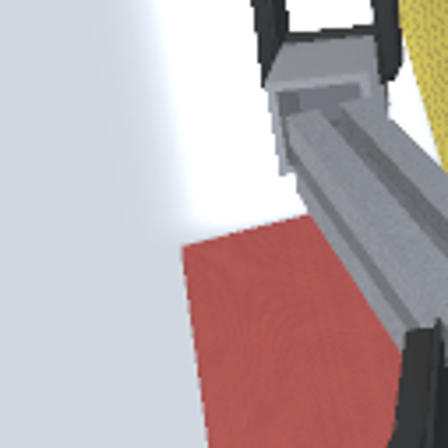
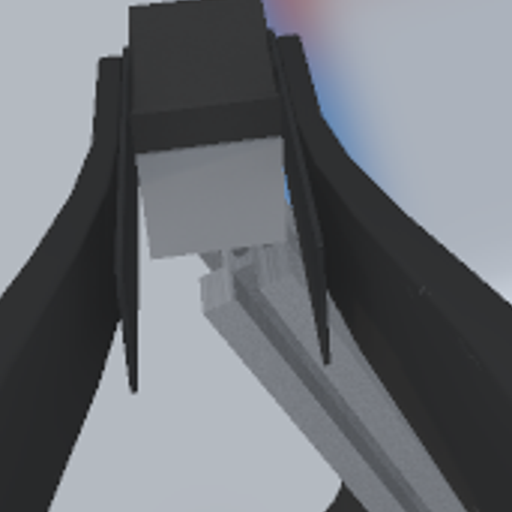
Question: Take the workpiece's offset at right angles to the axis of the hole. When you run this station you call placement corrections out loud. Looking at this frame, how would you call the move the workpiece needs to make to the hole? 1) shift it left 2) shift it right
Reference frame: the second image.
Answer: 1

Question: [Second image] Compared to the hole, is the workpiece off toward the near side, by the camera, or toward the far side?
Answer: Toward the near side, 1.2 mm.

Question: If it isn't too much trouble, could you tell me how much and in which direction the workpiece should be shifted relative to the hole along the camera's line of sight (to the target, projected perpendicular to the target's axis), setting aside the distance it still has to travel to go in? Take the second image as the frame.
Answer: 1.2 mm away from the camera

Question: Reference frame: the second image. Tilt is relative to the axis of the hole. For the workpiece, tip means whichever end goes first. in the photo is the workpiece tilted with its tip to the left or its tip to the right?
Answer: left
